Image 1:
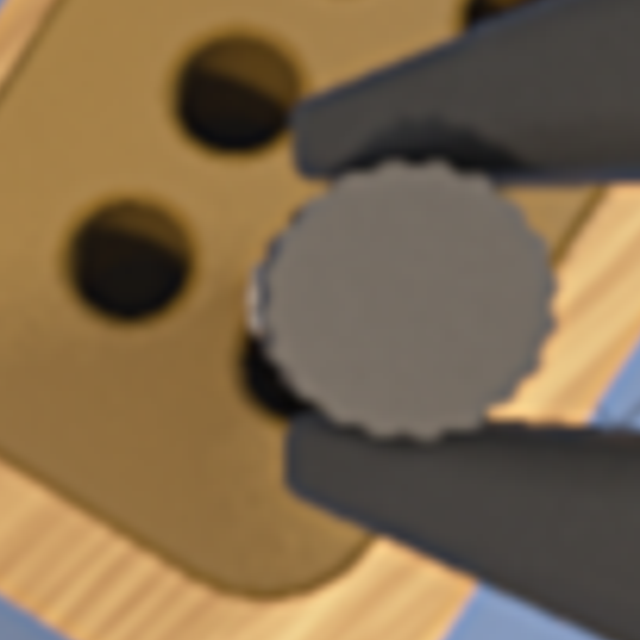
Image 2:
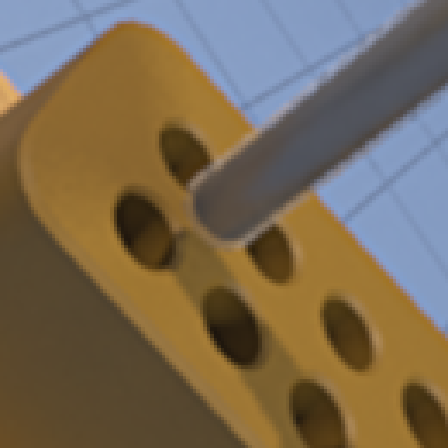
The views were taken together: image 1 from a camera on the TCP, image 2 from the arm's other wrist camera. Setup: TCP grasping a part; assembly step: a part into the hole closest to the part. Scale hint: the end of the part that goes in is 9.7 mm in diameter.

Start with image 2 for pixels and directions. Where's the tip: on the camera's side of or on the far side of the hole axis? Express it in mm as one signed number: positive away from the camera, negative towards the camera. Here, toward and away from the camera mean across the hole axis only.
3.3
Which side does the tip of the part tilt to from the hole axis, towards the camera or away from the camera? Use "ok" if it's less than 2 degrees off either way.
Away
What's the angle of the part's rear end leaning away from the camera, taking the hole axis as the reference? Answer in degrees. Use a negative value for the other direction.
-5
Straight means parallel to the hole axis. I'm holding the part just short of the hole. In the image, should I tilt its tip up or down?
Up
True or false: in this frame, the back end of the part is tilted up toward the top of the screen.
True
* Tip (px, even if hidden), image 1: (310,298)
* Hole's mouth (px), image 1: (307,362)
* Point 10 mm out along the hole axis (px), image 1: (312,350)
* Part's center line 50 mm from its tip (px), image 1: (355,299)
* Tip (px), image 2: (213,215)
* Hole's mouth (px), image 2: (149,228)
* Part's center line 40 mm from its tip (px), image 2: (436,42)
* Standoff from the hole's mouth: 7.1 mm
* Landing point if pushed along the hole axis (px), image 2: (175,239)
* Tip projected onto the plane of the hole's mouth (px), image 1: (307,308)
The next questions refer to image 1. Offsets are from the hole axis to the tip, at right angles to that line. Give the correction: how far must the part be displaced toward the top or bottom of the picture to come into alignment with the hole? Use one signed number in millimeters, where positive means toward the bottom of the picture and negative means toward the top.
+4.4 mm
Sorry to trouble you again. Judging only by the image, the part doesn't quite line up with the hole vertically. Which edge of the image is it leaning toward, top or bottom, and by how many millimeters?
Top, 4.4 mm
